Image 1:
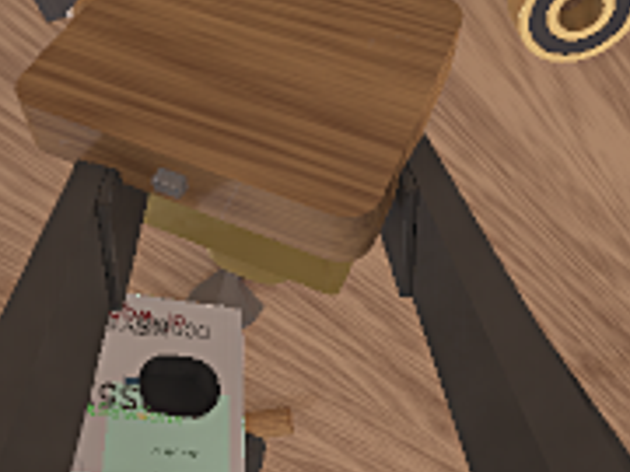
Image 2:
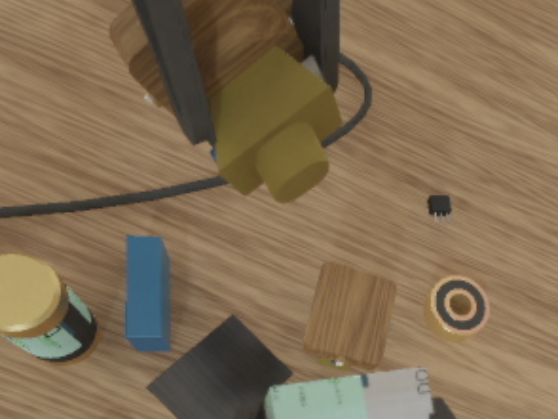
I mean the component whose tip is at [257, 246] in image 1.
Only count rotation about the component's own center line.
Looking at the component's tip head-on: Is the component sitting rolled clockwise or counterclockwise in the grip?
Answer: counterclockwise

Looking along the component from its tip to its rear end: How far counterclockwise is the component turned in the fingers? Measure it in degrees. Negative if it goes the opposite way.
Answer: +27

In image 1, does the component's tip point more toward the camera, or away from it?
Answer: away

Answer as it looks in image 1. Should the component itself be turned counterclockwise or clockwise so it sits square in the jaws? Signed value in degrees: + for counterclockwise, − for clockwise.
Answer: +27

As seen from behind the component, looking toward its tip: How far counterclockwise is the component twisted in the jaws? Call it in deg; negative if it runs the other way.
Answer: -27
